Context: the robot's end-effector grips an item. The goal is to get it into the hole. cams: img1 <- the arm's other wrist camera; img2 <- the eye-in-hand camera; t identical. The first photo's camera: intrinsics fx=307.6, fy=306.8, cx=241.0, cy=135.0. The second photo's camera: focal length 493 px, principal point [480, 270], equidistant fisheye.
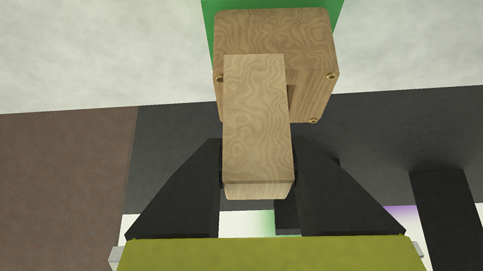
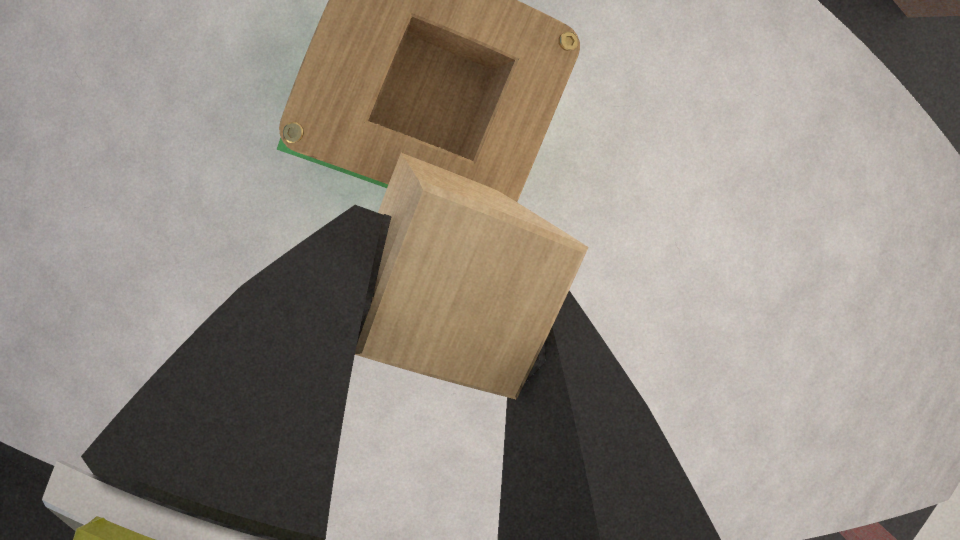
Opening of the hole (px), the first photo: [267, 100]
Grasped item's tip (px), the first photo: [252, 70]
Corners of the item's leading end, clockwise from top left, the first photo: [226, 54], [280, 53], [276, 84], [228, 85]
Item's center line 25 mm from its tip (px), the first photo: [254, 107]
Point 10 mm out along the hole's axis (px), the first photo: [268, 112]
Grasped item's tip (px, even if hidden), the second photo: [430, 219]
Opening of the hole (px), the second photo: [442, 88]
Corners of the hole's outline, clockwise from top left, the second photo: [411, 15], [516, 59], [473, 161], [367, 120]
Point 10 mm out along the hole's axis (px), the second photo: [447, 86]
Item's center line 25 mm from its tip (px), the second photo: [439, 238]
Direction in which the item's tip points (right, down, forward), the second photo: [-0.20, -0.29, 0.94]
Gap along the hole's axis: 3.7 mm
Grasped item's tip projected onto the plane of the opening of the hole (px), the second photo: [429, 217]
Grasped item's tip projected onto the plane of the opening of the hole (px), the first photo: [252, 65]
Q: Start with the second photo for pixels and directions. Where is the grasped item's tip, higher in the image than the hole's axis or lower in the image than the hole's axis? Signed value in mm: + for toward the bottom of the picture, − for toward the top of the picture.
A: 40.6
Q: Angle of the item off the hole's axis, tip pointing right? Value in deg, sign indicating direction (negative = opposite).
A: 0
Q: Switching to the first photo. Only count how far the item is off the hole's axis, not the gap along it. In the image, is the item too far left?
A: Yes
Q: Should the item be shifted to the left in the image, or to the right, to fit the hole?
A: It should be shifted to the right.
